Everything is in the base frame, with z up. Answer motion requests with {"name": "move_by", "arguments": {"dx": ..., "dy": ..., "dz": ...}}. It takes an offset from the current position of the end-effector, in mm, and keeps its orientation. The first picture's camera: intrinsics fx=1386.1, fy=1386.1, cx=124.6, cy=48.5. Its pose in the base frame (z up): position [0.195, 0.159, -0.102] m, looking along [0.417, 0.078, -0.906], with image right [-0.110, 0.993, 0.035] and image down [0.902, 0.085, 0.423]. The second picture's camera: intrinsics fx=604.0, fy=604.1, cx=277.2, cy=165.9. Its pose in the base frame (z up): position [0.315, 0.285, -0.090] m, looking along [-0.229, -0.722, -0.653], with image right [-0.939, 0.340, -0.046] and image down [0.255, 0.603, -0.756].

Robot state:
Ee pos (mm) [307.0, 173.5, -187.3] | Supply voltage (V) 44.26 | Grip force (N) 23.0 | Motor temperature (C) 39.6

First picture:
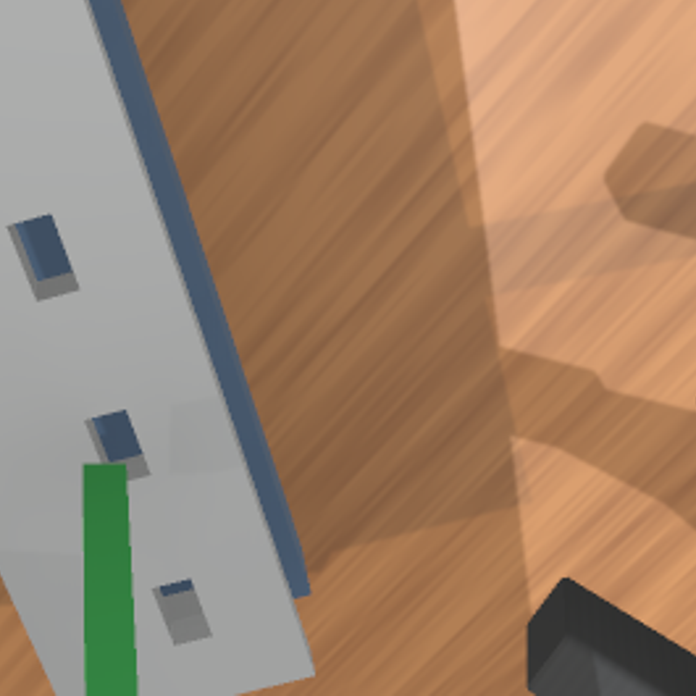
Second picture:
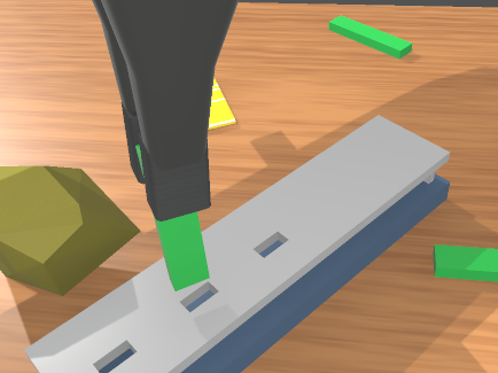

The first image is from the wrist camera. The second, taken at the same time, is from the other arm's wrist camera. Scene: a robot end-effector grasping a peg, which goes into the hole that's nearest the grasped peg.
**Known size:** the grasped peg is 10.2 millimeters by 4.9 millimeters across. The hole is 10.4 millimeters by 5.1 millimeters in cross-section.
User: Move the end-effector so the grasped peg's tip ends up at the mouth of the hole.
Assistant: {"name": "move_by", "arguments": {"dx": -1.4, "dy": 1.6, "dz": -6.9}}
